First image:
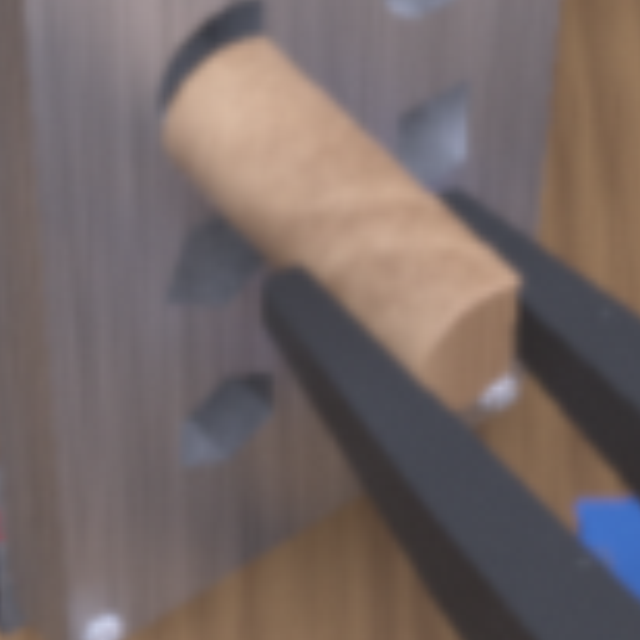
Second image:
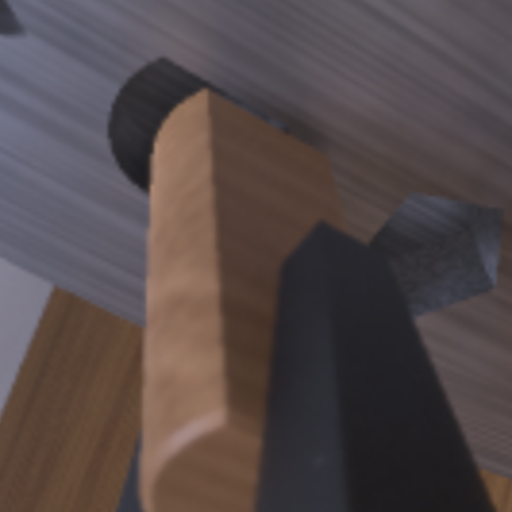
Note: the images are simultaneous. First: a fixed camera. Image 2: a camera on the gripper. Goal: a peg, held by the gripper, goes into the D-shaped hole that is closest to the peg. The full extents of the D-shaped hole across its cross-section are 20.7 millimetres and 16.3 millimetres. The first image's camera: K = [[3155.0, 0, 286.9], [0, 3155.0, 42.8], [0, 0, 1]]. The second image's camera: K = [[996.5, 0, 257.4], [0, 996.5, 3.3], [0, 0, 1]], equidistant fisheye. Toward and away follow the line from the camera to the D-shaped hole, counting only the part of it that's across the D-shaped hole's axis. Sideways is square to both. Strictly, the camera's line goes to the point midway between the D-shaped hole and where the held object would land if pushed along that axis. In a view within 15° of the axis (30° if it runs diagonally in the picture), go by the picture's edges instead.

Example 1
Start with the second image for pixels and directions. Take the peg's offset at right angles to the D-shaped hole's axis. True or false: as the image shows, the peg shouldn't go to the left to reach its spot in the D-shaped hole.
False
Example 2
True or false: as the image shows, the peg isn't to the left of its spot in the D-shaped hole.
True
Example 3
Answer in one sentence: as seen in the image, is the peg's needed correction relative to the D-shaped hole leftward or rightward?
Its needed correction is leftward.
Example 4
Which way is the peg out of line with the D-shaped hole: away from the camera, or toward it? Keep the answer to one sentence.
It is out of line away from the camera.
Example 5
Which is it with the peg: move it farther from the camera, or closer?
Move it closer to the camera, 4 mm.
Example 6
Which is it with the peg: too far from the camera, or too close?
Too far from the camera, 4 mm.
